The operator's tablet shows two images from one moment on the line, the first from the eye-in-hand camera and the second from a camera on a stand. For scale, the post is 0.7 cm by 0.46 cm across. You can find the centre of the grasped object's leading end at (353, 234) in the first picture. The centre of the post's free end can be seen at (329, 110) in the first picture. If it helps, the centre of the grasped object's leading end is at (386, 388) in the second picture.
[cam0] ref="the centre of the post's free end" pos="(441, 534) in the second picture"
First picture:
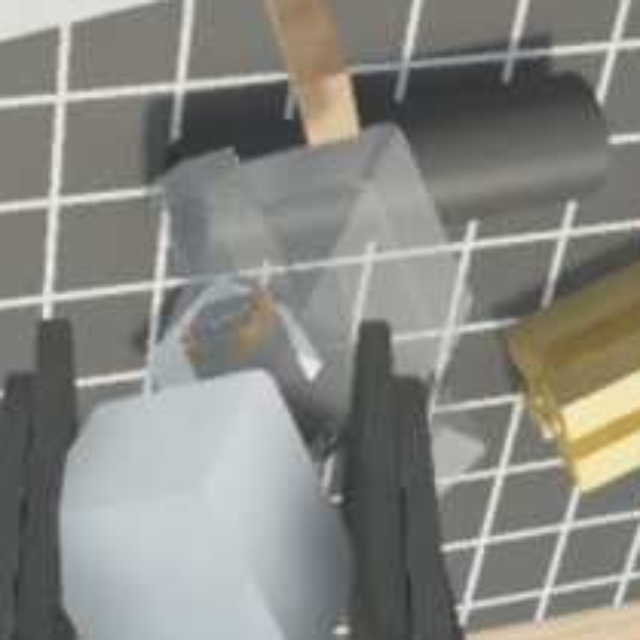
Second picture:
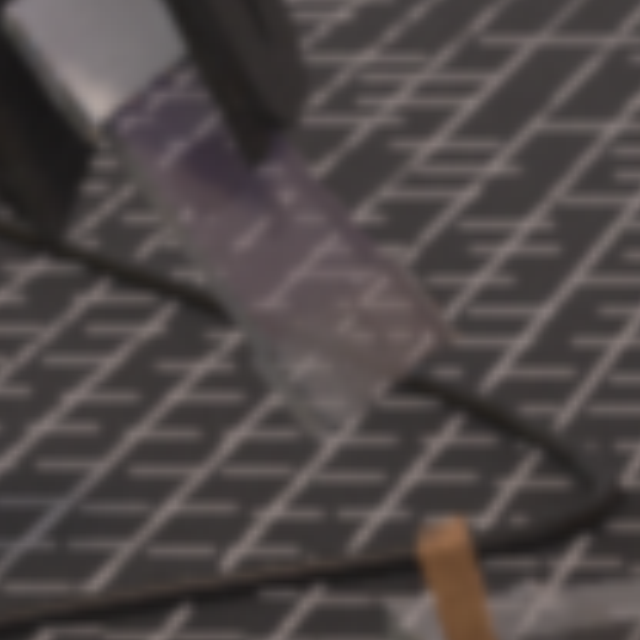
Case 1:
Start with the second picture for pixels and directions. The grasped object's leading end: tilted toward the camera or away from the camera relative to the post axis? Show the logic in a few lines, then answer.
If it were straight, the grasped object would be seen about 72° from end-on
It's seen about 88° from end-on
Its back end leans 88 - 72 = 16° away from the camera, so its leading end points toward the camera
So: toward

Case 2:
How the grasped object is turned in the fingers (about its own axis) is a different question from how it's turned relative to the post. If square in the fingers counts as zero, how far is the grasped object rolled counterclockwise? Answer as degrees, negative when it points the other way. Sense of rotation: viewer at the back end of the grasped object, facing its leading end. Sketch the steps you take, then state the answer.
Across its leading end, its midline runs from (323, 438) to (448, 339)
Square in the fingers, that would run from (326, 435) to (447, 341)
So it's rolled about 25° counterclockwise
So: 25

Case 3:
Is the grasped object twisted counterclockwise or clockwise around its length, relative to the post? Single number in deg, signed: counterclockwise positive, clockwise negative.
15

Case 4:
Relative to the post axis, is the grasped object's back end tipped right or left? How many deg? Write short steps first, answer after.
Leading end at (386, 388)
30 mm back along its center line: (191, 141)
If it were straight, that would be at (302, 95)
The difference has a component of 120.8 px left
At about 10.63 px/mm, that's 120.8 / 10.63 = 11.4 mm
Its back end leans asin(11.4 / 30) = 22° that way, so its leading end points right
So: left, 22°

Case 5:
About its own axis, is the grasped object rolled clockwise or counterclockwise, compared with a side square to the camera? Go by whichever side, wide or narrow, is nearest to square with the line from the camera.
counterclockwise

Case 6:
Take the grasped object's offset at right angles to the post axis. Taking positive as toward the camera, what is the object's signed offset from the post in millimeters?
+0.8 mm

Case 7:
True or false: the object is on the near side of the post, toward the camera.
True
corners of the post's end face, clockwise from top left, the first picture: (297, 85), (348, 72), (359, 134), (310, 147)
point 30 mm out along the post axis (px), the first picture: (401, 334)
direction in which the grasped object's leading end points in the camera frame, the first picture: [0.31, -0.54, 0.79]
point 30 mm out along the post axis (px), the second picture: (359, 248)
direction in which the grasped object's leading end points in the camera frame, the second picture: [0.62, 0.79, 0.06]
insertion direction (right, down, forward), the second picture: [0.25, 0.92, 0.32]
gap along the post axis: 16.1 mm
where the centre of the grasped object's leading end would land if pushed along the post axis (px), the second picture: (430, 541)
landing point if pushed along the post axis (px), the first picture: (318, 121)

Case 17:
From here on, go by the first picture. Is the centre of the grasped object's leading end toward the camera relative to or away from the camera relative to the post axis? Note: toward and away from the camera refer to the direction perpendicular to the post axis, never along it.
away

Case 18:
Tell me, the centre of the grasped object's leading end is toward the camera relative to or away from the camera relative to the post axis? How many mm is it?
away, 0.7 mm
